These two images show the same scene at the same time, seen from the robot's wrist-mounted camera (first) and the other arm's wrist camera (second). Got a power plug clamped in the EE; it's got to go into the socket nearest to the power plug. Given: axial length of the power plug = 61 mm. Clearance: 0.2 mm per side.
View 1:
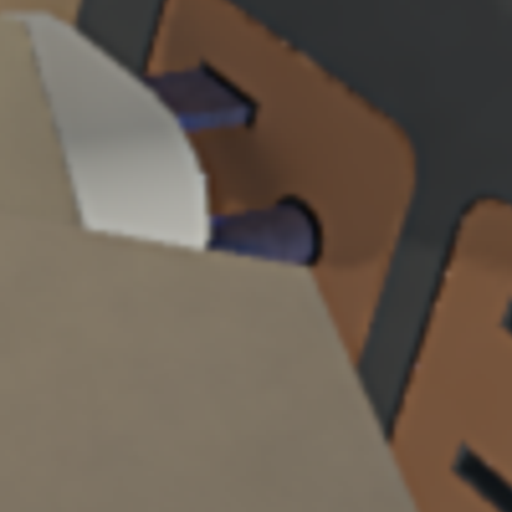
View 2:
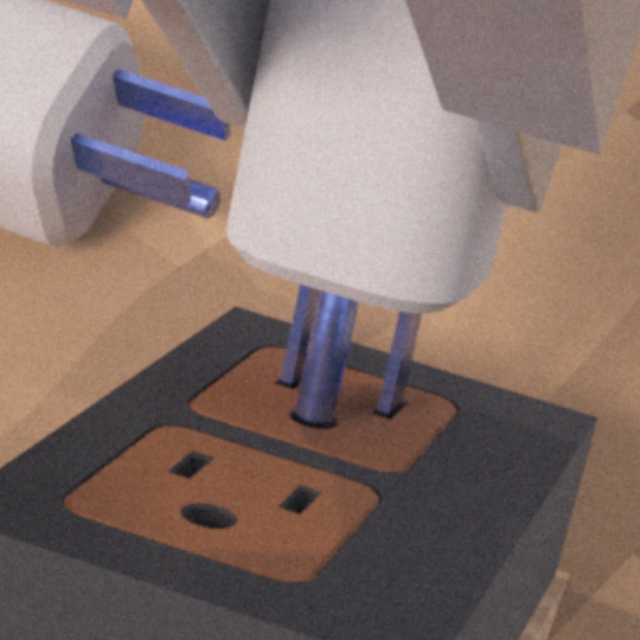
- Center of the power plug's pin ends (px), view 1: [246, 194]
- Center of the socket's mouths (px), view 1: [247, 193]
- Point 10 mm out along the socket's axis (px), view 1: [157, 207]
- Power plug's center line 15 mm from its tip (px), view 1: [109, 216]
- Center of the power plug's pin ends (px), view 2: [328, 403]
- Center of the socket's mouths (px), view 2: [328, 404]
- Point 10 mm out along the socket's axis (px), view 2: [345, 328]
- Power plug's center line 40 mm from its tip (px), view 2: [397, 84]
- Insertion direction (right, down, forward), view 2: [-0.23, 0.91, 0.35]
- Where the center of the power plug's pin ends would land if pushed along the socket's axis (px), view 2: [328, 405]
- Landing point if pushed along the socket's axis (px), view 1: [248, 193]

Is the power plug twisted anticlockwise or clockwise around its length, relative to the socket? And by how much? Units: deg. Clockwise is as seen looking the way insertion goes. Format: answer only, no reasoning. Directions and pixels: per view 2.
0°

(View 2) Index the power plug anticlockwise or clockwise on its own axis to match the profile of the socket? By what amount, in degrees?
0°

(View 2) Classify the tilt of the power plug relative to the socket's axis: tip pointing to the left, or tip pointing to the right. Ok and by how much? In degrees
0°
